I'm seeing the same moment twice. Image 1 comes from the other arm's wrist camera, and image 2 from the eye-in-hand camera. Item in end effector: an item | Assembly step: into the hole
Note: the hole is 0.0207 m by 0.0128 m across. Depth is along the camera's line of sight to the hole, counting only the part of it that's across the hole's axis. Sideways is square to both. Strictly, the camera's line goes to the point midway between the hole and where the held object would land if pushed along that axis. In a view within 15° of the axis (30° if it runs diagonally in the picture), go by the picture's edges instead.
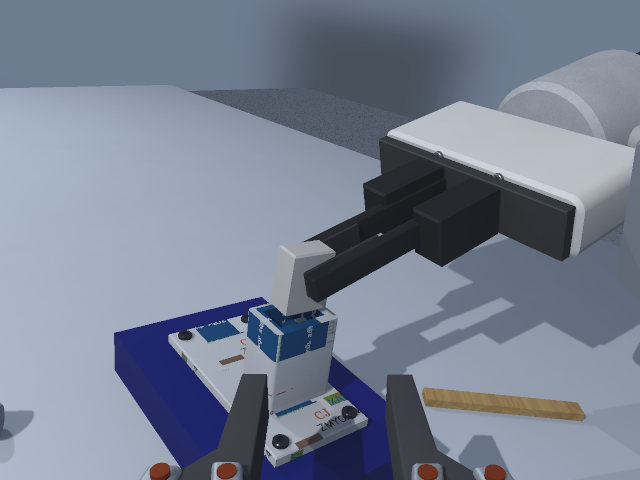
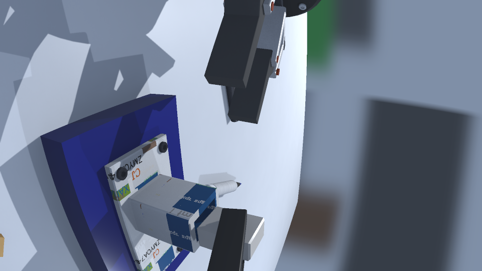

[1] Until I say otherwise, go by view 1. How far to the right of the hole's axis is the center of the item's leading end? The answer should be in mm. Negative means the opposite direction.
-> +1.2

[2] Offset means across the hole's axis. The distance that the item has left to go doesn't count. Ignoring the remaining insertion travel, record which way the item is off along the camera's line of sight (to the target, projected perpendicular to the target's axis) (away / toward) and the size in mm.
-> Away, 2.3 mm

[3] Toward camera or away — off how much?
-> 2.3 mm away from the camera.

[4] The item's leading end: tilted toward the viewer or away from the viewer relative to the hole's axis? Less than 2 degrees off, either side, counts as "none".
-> none
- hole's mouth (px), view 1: (293, 313)
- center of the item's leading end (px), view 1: (297, 306)
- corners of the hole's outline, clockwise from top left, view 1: (262, 311), (305, 300), (324, 315), (280, 327)
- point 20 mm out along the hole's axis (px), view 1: (299, 266)
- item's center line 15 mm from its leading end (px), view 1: (303, 272)
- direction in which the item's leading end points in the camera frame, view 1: [-0.16, 0.91, 0.39]
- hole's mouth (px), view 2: (206, 219)
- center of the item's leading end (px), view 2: (207, 225)
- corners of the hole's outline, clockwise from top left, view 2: (214, 197), (216, 217), (196, 242), (193, 222)
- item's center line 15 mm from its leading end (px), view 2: (236, 233)
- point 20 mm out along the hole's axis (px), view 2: (244, 230)
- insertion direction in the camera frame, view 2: [-0.93, -0.13, 0.34]
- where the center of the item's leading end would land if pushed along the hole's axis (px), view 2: (203, 224)
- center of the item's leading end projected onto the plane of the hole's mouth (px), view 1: (297, 310)
